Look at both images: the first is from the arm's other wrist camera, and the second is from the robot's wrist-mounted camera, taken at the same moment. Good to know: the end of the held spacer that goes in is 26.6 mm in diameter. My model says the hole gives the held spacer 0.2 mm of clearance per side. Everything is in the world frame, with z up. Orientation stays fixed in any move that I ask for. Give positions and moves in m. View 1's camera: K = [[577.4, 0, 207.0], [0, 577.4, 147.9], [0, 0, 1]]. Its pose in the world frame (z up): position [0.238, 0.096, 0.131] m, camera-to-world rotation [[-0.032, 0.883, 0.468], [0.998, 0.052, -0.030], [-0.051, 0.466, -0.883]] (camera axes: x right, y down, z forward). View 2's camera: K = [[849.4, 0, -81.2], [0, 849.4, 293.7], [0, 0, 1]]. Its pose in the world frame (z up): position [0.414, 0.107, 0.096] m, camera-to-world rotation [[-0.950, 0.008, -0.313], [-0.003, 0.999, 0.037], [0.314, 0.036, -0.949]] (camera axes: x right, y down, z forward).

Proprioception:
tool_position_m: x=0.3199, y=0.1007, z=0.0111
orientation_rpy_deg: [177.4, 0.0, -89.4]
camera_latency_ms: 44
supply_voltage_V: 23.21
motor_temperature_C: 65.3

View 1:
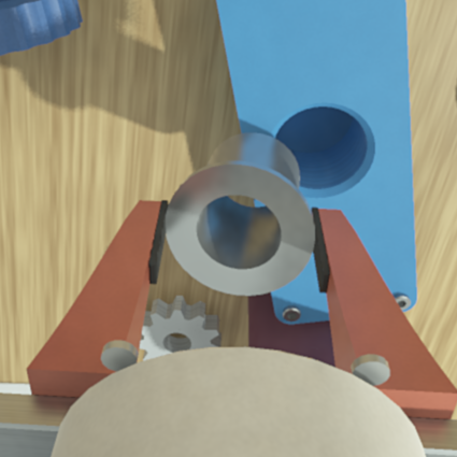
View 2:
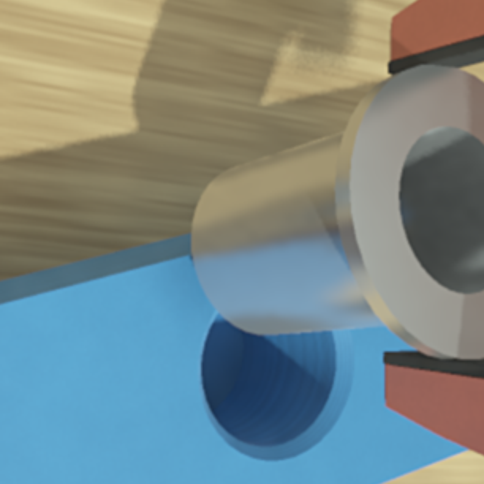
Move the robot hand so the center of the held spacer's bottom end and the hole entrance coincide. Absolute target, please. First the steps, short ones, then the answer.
Now at x=0.3199, y=0.1007, z=0.0111
Move by x=-0.0069, y=0.0188, z=-0.0033
x: 0.3199 - 0.0069 = 0.3130
y: 0.1007 + 0.0188 = 0.1195
z: 0.0111 - 0.0033 = 0.0078
Answer: x=0.3130, y=0.1195, z=0.0078
